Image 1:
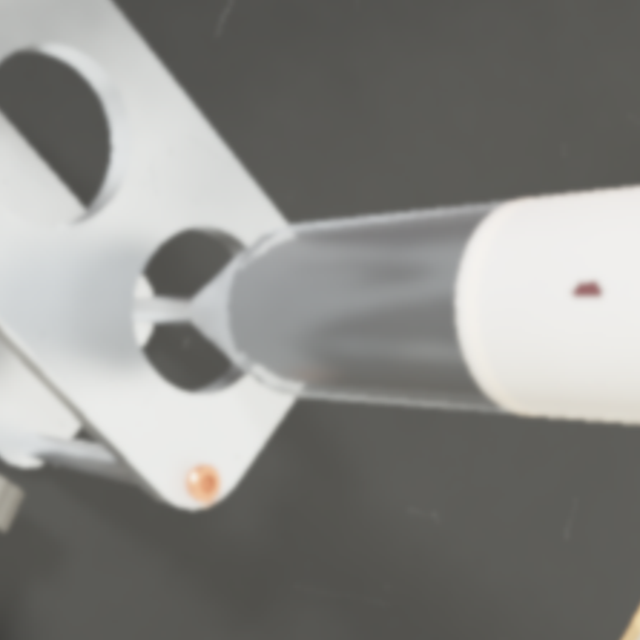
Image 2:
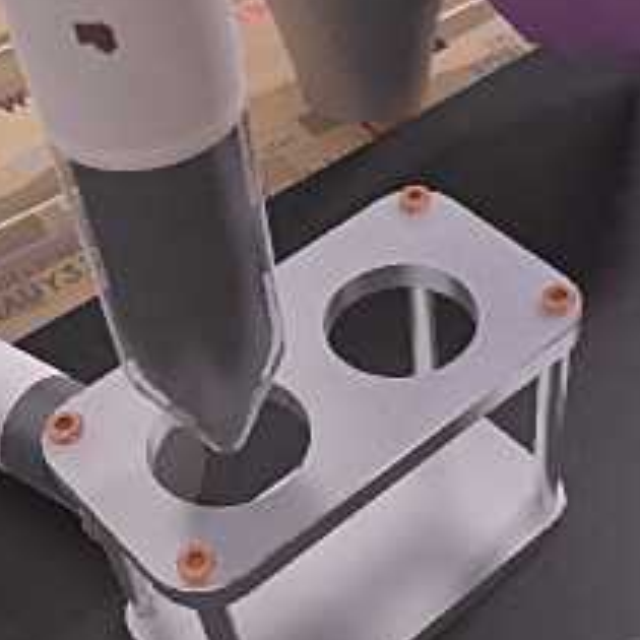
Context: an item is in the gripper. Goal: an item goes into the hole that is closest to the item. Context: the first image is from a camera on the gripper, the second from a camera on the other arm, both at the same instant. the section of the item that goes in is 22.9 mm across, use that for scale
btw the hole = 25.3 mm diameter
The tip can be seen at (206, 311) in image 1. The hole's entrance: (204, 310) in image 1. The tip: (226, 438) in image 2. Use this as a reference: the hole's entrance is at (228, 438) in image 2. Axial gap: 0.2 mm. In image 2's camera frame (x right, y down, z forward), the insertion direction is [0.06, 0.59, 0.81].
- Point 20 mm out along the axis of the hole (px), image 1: (291, 311)
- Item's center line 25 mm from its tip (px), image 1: (316, 310)
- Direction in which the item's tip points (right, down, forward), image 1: [-0.53, 0.02, 0.85]
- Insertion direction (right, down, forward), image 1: [-0.54, 0.00, 0.84]
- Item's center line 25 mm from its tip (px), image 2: (198, 322)
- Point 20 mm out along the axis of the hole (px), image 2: (203, 349)
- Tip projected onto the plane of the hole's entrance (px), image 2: (227, 439)
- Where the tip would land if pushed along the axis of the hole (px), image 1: (205, 311)

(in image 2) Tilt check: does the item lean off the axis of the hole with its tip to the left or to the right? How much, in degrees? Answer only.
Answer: 1° left
